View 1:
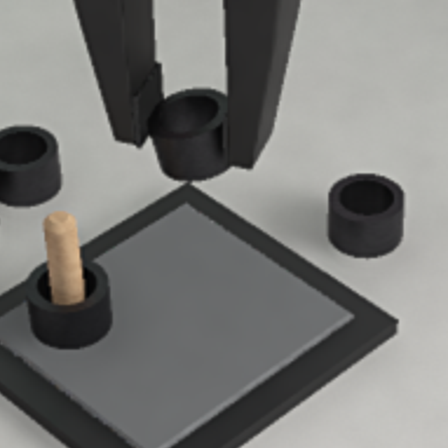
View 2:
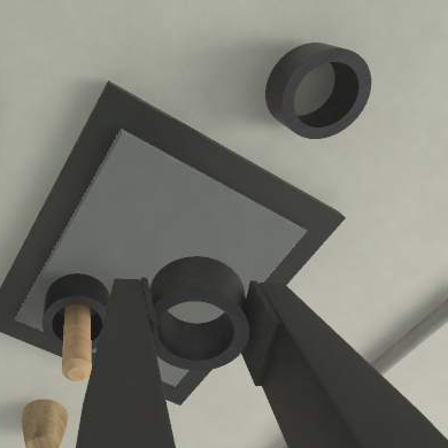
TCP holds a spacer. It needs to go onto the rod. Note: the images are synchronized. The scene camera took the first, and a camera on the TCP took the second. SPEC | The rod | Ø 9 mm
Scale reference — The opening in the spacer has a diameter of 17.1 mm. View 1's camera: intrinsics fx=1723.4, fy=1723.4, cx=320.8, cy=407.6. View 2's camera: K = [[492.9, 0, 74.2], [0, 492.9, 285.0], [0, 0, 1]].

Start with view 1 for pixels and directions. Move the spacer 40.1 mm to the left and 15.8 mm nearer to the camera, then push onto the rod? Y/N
No. Tilt the spacer's back end 11° to the right and 3° nearer to the camera, pivoting on its leading end. Then make that move, and slide it straight on.
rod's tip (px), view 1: x=58, y=217
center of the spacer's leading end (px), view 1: x=201, y=156
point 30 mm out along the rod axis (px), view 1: x=47, y=127
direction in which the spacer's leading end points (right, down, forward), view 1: [0.19, 0.70, 0.69]
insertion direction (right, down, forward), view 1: [-0.01, 0.69, 0.72]
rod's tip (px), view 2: x=76, y=374
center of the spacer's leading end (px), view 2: x=195, y=296
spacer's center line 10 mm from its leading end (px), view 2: x=195, y=319
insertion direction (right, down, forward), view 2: [0.01, -0.52, 0.85]
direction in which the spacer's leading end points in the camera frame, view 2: [0.21, -0.54, 0.82]
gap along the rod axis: 4.9 mm
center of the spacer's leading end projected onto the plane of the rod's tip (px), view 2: x=192, y=286
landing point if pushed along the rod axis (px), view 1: x=201, y=170
